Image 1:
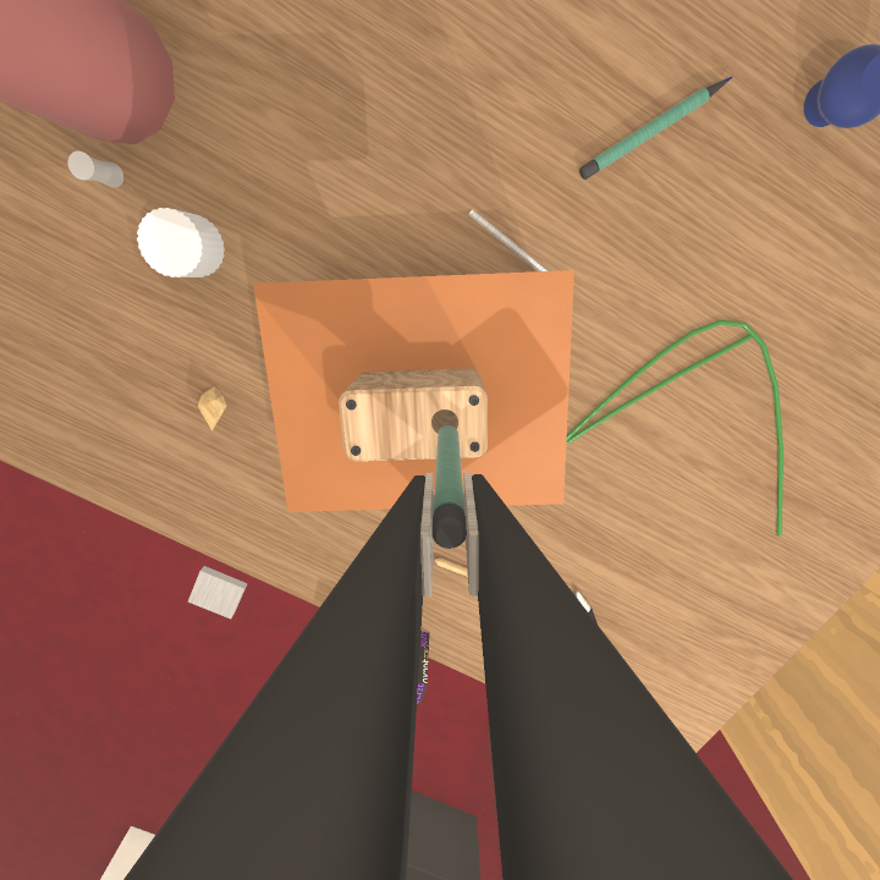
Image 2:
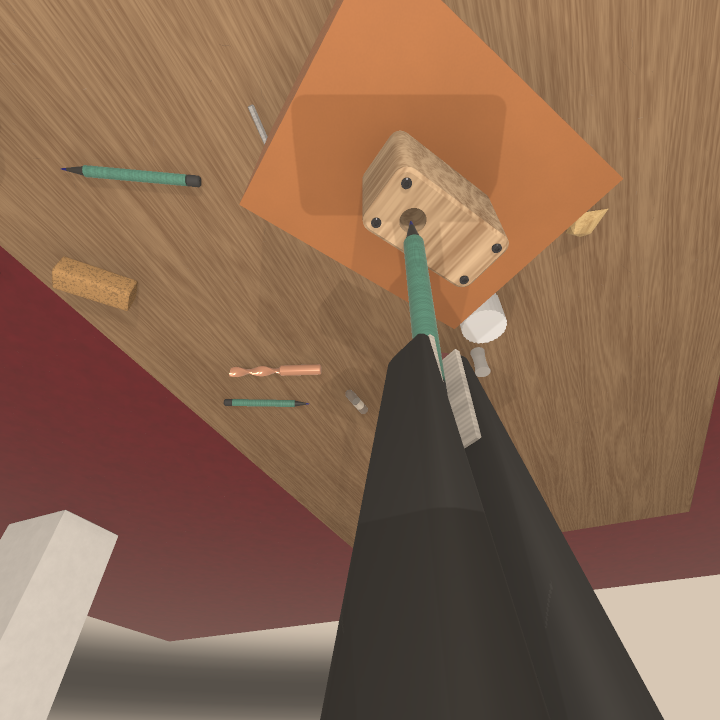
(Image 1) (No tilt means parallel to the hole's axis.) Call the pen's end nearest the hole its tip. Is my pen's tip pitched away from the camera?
Yes.
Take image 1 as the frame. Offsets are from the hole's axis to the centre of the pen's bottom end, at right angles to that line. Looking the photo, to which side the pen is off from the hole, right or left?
Right
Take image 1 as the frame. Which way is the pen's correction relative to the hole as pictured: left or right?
Left
